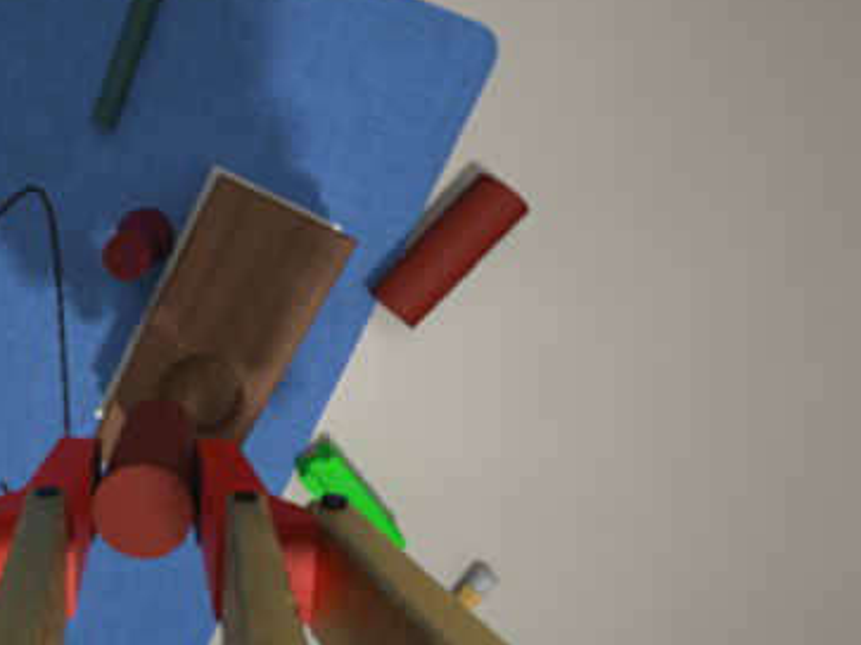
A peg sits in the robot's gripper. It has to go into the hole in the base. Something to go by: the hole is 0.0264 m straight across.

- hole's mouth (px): (198, 399)
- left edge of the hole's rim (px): (156, 395)

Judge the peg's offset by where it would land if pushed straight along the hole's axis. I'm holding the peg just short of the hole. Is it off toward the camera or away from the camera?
It's off away from the camera.
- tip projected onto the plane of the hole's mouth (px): (160, 415)
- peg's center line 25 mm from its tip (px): (152, 464)
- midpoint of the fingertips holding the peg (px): (147, 475)

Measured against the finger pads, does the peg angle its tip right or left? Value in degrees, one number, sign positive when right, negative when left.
+4
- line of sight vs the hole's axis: 18°
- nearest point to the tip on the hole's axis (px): (198, 416)
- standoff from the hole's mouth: 16.0 mm
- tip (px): (158, 433)

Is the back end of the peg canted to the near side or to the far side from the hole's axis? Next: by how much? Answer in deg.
3° to the near side
